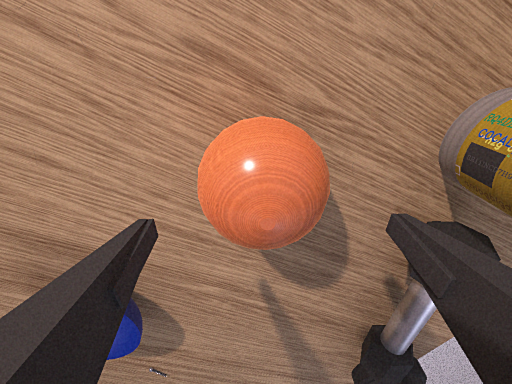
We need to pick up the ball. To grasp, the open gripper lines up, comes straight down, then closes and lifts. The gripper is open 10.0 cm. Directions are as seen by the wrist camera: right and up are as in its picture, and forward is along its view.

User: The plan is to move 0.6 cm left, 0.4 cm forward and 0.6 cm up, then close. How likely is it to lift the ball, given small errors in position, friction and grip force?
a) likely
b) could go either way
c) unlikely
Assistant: c
